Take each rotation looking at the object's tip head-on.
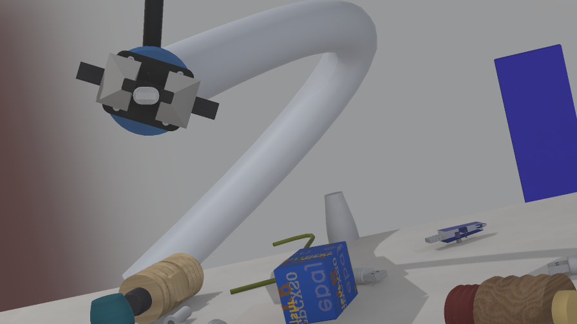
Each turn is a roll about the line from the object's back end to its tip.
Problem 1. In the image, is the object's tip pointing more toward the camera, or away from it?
Toward

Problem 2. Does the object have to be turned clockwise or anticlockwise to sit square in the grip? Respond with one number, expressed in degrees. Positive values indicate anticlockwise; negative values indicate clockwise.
-16
